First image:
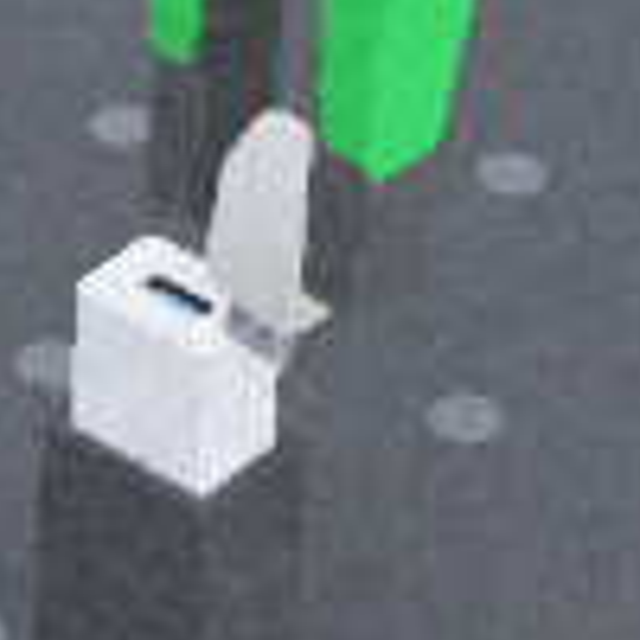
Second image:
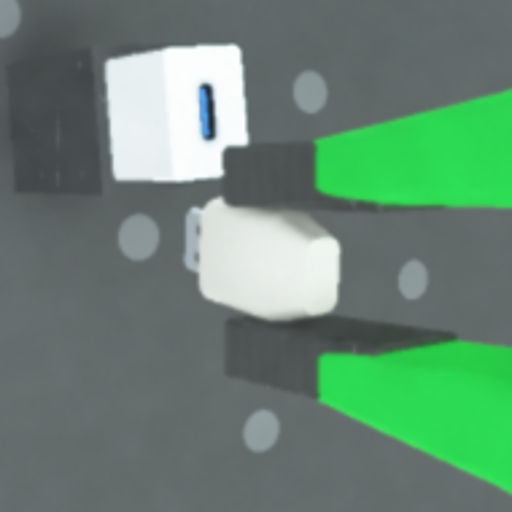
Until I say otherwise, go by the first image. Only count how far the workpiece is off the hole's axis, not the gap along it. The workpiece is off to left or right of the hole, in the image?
Right

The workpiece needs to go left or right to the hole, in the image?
Left

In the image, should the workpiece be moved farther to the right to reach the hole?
No

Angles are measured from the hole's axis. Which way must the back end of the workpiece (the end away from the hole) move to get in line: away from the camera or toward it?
Away from the camera

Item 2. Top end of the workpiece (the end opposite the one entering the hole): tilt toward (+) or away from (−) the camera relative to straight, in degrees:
3°

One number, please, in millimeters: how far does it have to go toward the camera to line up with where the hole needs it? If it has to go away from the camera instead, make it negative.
-16.9 mm

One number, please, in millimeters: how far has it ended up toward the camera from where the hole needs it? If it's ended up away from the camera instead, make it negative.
+16.9 mm

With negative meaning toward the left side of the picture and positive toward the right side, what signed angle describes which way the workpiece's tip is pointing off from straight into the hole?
-6°

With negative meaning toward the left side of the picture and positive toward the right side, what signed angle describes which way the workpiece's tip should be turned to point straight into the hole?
+6°

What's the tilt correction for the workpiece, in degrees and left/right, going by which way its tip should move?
6° right
